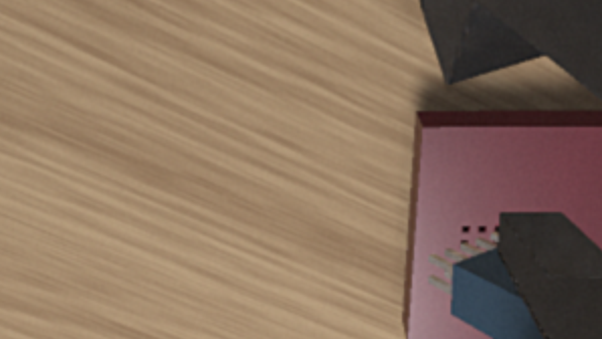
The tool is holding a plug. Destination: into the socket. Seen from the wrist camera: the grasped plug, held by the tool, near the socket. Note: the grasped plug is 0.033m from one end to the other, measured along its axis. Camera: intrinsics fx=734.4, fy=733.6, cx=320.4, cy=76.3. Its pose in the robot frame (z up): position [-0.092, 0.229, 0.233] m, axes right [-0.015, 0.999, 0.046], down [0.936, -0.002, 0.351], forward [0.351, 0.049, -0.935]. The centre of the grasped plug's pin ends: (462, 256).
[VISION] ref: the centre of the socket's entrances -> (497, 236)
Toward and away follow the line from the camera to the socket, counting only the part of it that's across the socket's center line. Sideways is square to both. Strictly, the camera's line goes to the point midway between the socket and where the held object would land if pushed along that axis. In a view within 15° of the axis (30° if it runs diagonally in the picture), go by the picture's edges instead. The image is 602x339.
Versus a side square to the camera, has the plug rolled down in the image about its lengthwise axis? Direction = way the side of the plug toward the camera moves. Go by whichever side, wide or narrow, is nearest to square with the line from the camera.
yes
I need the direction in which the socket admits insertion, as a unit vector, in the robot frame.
[0.00, 0.00, -1.00]
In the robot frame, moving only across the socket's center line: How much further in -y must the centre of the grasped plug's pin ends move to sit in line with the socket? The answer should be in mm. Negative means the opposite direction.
-17
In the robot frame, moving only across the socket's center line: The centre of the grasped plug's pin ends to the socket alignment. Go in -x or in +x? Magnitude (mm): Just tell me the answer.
+x, 18 mm
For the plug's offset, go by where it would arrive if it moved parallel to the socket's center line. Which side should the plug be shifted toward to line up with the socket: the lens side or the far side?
the far side
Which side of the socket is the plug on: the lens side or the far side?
the lens side
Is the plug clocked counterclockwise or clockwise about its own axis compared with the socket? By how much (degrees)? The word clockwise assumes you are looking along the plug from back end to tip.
clockwise, 2°
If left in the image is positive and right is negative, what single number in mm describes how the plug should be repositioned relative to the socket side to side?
-7 mm
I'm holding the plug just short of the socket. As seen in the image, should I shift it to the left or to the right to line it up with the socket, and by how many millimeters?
To the right, 7 mm
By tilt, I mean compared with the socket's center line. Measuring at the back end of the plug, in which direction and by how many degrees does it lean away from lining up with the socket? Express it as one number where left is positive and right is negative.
-33°
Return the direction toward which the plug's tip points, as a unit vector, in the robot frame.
[0.13, -0.55, -0.83]
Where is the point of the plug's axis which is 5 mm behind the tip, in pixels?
(486, 267)
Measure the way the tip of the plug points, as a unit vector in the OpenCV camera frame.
[-0.59, -0.17, 0.79]
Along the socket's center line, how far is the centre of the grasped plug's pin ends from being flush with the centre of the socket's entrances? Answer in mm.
34 mm
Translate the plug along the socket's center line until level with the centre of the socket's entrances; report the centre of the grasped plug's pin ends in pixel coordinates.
(424, 160)
